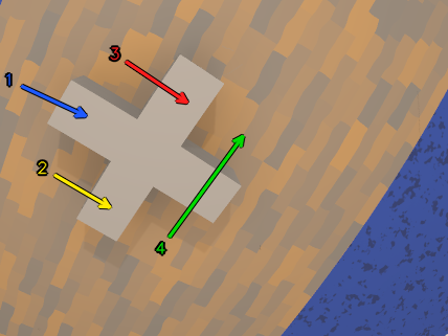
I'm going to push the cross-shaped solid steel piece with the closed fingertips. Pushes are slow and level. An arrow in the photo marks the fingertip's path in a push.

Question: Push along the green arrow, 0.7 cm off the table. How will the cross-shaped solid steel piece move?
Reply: It slides, and turns counterclockwise by about 45° (seen from above).
